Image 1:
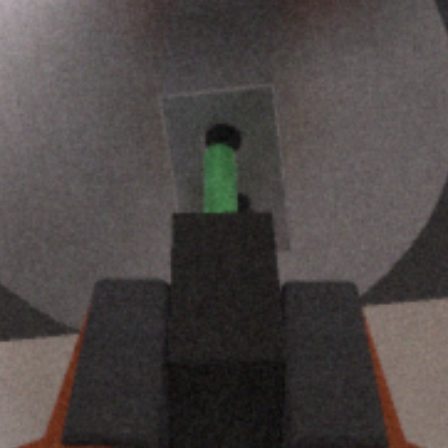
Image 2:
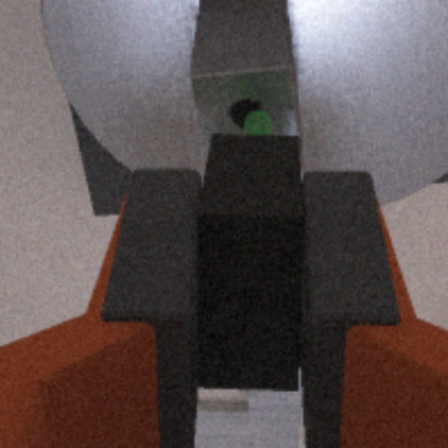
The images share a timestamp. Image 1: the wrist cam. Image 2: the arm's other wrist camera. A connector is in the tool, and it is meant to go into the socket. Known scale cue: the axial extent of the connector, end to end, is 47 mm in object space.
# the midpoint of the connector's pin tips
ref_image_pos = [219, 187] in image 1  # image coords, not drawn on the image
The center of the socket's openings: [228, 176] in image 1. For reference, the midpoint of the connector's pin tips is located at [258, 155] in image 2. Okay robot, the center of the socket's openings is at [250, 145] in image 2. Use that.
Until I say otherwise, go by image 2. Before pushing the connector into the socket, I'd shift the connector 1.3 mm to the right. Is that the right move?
No. That move goes the wrong way. Swing the connector's back end 9 deg away from the viewer, pivoting on its tip. Roll it 7 deg anticlockwise, as seen from its back end. Move the connector 1.3 mm to the left. Then guide it straight in.
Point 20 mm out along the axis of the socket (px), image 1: [227, 244]
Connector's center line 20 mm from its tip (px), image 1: [221, 277]
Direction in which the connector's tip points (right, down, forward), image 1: [-0.01, -0.53, 0.85]
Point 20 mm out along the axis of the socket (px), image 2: [249, 213]
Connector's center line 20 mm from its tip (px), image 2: [254, 208]
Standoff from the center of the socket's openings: 3.4 mm
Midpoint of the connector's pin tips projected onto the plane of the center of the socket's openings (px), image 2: [258, 144]
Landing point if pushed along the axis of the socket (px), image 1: [219, 177]
